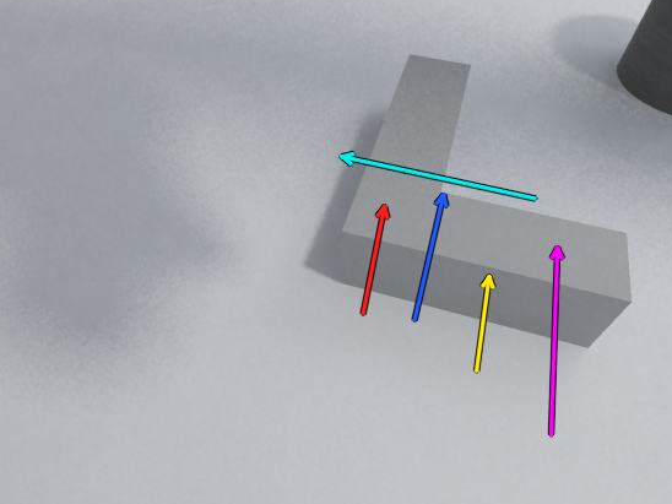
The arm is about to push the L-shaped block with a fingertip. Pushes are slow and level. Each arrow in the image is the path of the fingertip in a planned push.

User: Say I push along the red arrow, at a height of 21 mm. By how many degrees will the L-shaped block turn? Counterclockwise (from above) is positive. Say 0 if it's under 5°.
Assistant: -20
